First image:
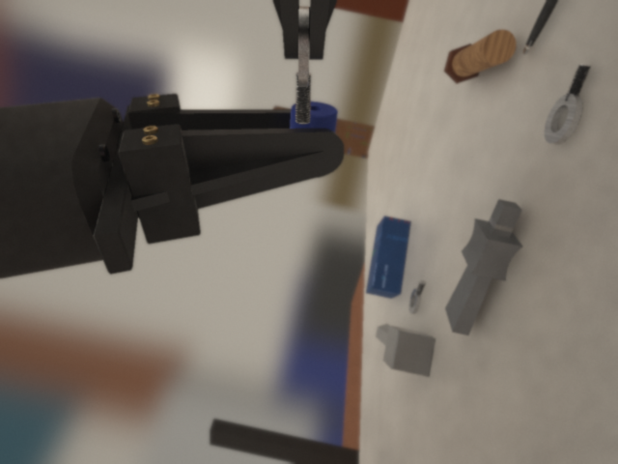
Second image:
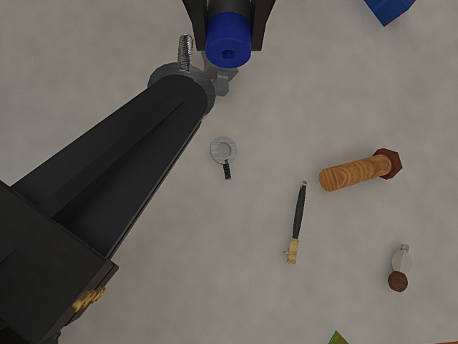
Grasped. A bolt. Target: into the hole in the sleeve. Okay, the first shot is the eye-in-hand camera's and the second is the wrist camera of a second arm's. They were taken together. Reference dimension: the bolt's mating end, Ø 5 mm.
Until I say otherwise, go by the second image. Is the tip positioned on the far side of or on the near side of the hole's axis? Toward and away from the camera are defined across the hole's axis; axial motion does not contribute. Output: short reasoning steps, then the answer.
The second image: tip at (186, 39), hole at (228, 55)
The first image: tip at (302, 121), hole at (314, 108)
Let g be the gap along the axis, d the offset away from the second image's camera, and s the offset to the right in the second image
s ≈ -15.2 mm
In the second image it looks -4.7 mm out along the axis: 0.79 g + 0.62 d + 0.05 s = -4.7
In the first image it looks -3.5 mm across the axis (right is positive): 0.98 d - 0.22 s = -3.5
Solving: g = 0.5 mm, d = -7.0 mm
Answer: Near side
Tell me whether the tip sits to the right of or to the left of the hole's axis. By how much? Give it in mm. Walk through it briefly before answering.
Tip at (186, 39), hole at (228, 55)
Gap along the axis ≈ 0.5 mm
Pushed straight in, it lands at (186, 38)
Its miss has a component of 42.3 px left
Scale that way ≈ 2.78 px/mm
Offset = 42.3 / 2.78 = 15.2 mm
Answer: Left, 15.2 mm
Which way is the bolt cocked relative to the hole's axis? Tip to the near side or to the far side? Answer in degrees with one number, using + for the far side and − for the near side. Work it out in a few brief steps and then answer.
Tip at (186, 39)
10 mm back along its center line: (184, 62)
If it were straight, that would be at (184, 63)
The difference has a component of 1.1 px to the near side
At about 1.88 px/mm, that's 1.1 / 1.88 = 0.6 mm
Its back end leans asin(0.6 / 10) = 3° that way, so its tip points to the far side
Answer: 3
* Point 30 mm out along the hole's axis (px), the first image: (323, 14)
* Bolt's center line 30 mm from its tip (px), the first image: (304, 18)
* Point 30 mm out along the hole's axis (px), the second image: (226, 128)
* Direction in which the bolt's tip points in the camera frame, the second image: [0.02, -0.94, 0.34]
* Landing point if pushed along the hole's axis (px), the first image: (302, 122)
